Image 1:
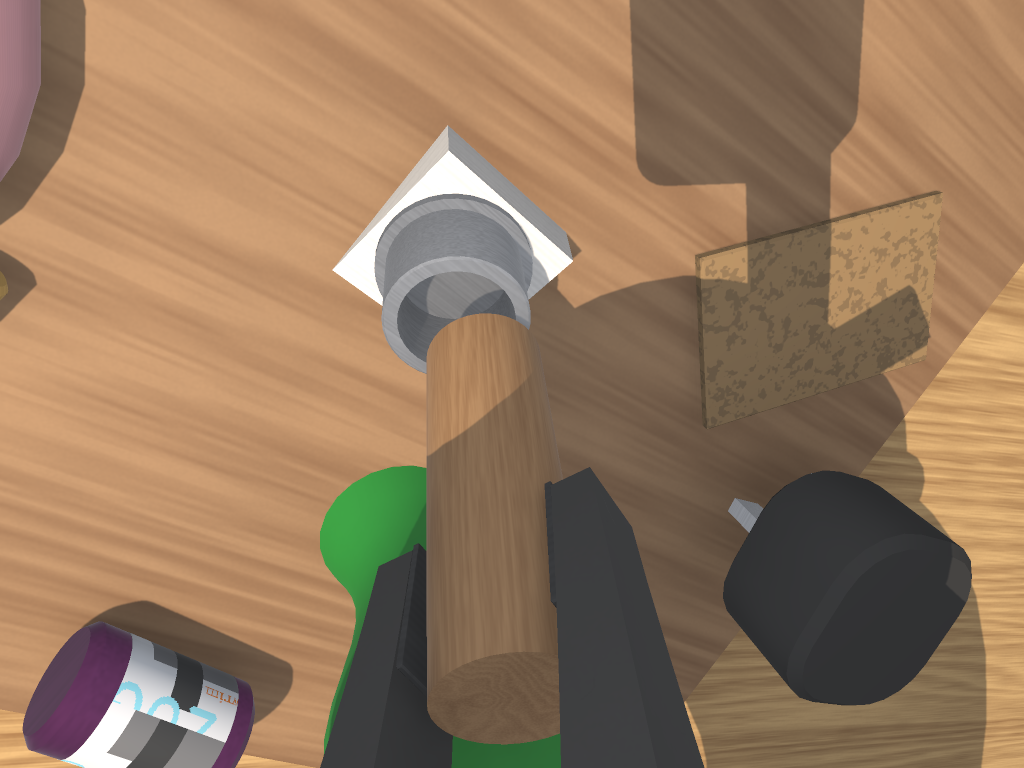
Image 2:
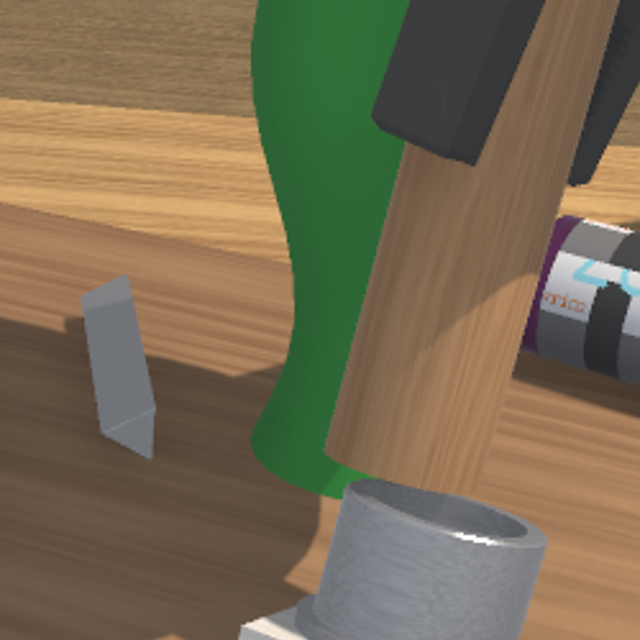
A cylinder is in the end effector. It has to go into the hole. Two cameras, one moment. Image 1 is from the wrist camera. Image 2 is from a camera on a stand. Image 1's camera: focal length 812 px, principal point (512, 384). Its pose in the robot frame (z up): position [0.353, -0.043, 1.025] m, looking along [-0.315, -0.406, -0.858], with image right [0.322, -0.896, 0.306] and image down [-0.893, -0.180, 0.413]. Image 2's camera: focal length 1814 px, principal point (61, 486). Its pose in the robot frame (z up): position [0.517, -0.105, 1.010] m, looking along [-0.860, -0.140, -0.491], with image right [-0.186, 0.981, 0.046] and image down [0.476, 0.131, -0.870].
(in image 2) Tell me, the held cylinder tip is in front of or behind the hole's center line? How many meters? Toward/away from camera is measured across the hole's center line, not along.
0.0036 m behind
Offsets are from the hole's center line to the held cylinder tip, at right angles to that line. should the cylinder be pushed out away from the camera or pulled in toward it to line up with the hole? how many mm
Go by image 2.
pulled in toward the camera, 3.6 mm
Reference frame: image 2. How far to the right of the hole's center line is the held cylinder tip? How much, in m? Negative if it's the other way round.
-0.0068
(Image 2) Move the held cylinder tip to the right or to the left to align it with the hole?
Right
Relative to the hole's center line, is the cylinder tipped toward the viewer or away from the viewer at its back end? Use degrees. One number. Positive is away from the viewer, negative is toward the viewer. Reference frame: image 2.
0
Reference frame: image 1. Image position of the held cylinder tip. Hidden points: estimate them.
(483, 360)
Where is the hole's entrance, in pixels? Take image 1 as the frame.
(456, 322)
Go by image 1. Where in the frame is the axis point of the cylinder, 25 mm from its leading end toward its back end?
(492, 462)
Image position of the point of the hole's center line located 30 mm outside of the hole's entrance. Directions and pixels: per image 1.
(462, 443)
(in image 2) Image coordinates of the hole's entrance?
(446, 510)
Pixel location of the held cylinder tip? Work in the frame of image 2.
(400, 469)
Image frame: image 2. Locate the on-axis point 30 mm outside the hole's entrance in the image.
(514, 274)
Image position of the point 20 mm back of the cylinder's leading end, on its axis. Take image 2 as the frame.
(443, 316)
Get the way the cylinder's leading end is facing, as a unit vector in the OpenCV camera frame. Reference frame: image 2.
[-0.22, 0.95, 0.23]
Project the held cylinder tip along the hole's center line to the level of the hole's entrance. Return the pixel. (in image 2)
(394, 490)
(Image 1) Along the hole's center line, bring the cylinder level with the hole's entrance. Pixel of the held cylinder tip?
(482, 351)
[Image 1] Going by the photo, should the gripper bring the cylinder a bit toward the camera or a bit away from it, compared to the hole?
A bit toward the camera, 6.5 mm.
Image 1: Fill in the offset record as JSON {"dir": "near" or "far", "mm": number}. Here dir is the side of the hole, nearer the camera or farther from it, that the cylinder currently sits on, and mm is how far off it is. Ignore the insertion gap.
{"dir": "far", "mm": 6.5}
